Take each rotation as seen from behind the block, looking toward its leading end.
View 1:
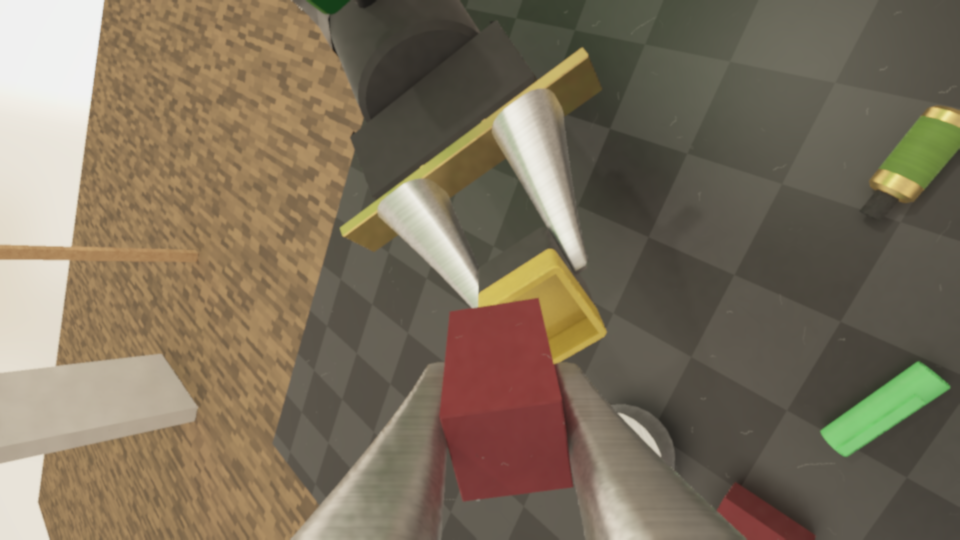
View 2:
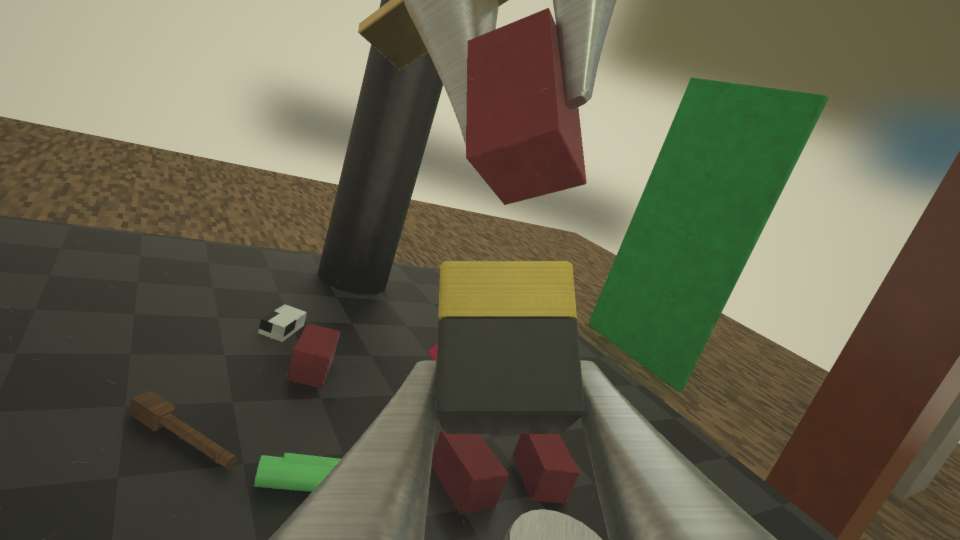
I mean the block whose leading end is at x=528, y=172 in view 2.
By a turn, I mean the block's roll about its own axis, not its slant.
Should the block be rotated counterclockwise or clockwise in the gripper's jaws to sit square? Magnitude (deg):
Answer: clockwise, 10°
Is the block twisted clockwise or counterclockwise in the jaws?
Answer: counterclockwise
